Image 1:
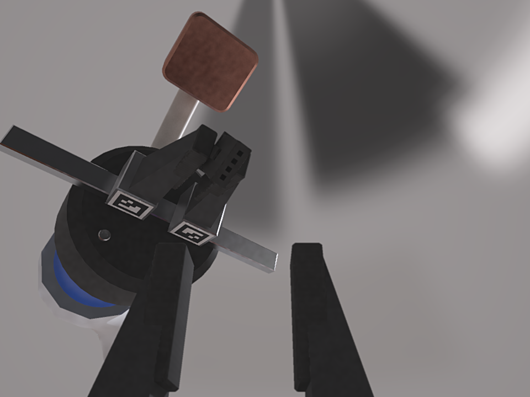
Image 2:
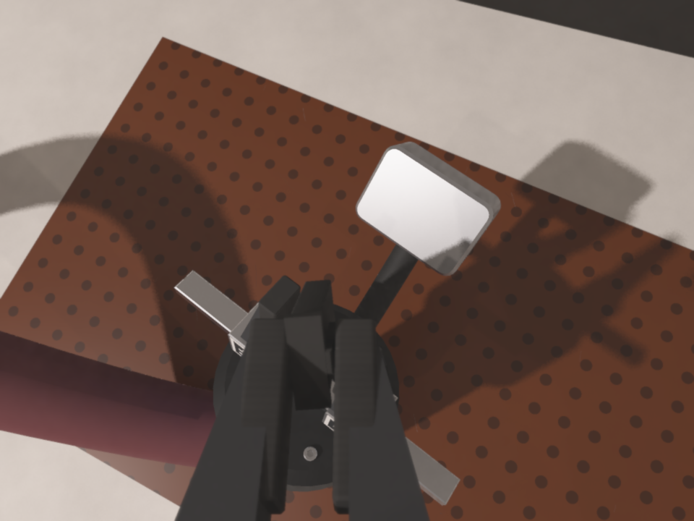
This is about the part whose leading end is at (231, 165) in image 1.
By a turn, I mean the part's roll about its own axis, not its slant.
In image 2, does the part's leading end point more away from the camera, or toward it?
away

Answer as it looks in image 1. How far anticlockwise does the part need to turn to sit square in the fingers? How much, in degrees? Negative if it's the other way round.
5.2

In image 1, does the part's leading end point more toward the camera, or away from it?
toward

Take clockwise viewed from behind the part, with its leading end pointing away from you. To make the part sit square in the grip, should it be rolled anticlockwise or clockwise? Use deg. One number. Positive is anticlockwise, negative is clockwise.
-5.2
